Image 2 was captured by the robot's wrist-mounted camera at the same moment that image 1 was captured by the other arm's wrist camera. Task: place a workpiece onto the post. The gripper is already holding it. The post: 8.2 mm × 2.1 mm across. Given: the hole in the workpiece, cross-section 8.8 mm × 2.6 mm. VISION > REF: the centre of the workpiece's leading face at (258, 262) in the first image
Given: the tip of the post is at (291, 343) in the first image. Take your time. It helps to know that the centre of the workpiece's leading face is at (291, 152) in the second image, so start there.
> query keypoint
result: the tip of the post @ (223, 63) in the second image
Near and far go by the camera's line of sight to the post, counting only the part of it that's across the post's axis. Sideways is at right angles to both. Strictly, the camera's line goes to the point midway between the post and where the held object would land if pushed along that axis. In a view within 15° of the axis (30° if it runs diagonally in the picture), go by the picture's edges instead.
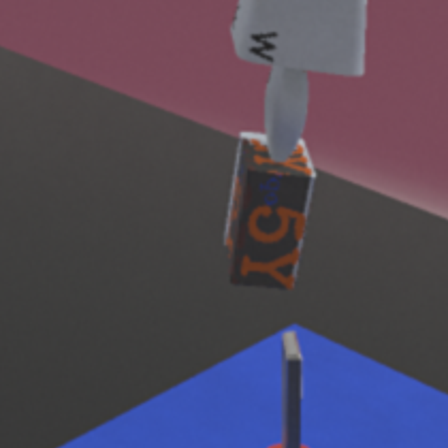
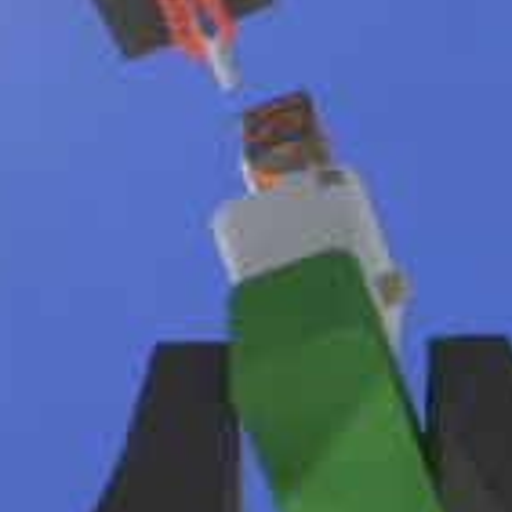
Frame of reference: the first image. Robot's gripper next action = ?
Tilt the workpiece's tail end 8.9° to the left and 5.0° away from the viewer, pivoting on its leading end. Move the workpiece 5.1 mm to the right and 11.6 mm toward the viewer. Then slide it straight on.

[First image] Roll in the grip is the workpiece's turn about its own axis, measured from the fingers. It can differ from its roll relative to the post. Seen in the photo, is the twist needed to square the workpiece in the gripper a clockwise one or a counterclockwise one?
It's a clockwise twist.
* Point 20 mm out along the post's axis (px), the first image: (293, 212)
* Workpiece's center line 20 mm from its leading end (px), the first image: (278, 141)
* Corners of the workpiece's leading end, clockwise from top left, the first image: (224, 237), (283, 243), (295, 291), (229, 285)
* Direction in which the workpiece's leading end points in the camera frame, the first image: [-0.17, 0.90, 0.41]
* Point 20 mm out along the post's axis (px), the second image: (253, 120)
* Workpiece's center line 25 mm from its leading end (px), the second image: (303, 230)
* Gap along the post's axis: 7.8 mm
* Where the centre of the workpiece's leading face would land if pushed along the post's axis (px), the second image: (278, 129)
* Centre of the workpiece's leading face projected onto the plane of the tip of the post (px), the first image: (258, 309)
